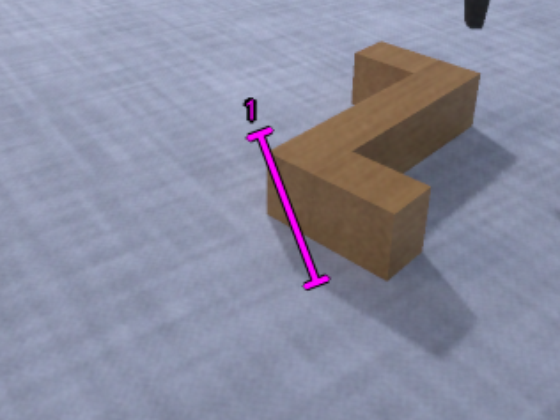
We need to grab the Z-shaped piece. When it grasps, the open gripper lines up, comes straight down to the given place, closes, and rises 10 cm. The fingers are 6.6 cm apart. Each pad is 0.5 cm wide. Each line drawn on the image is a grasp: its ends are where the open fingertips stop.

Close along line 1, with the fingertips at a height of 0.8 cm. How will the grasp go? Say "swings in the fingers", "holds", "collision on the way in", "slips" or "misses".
slips
